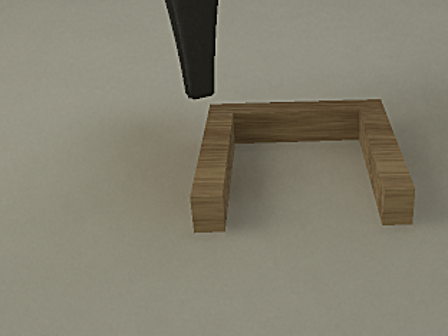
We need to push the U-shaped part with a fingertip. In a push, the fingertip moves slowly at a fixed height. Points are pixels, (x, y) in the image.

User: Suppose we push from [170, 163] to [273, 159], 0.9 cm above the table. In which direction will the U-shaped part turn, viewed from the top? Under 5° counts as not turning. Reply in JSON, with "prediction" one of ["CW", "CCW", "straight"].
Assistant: {"prediction": "CCW"}

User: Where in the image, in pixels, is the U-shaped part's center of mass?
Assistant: [298, 146]

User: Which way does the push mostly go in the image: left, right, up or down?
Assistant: right
